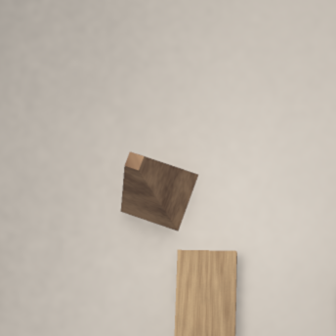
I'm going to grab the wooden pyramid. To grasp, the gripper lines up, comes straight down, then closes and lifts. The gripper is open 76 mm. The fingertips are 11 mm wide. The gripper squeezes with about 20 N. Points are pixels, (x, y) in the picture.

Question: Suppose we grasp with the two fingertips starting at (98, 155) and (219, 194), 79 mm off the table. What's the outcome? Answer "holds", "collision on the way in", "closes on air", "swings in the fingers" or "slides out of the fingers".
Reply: holds
